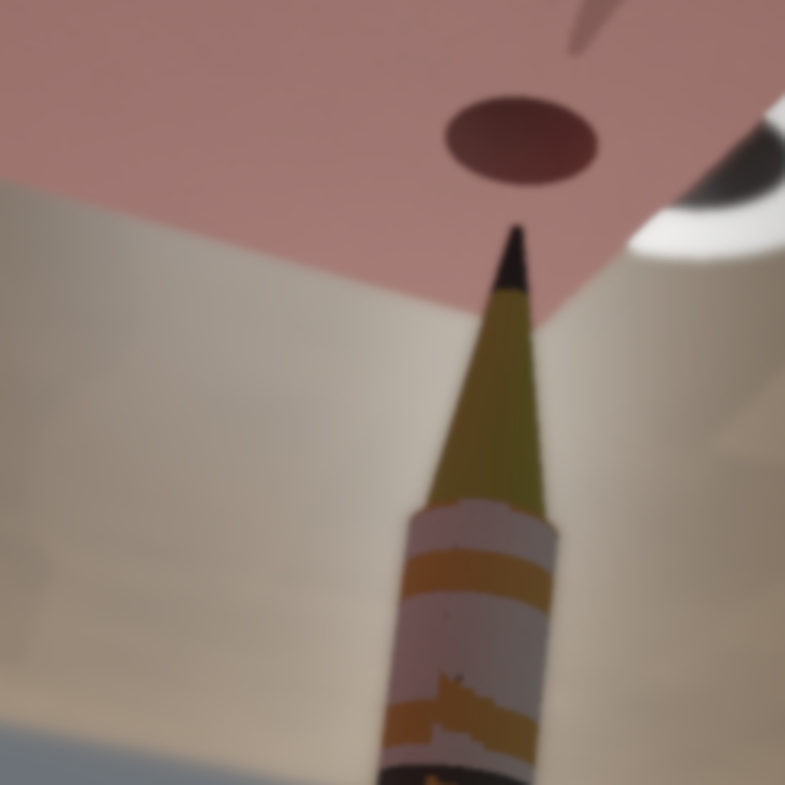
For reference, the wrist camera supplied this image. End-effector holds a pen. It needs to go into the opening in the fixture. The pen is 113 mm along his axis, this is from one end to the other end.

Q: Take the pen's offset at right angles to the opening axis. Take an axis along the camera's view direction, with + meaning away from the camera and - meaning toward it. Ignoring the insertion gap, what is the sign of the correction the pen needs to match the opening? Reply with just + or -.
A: +
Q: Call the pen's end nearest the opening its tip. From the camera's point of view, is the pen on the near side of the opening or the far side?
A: The near side.
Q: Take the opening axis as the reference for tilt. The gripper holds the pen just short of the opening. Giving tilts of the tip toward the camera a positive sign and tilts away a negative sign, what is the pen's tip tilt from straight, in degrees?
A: -2°
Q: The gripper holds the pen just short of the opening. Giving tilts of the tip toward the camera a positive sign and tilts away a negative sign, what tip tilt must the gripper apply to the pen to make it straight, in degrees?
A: +2°
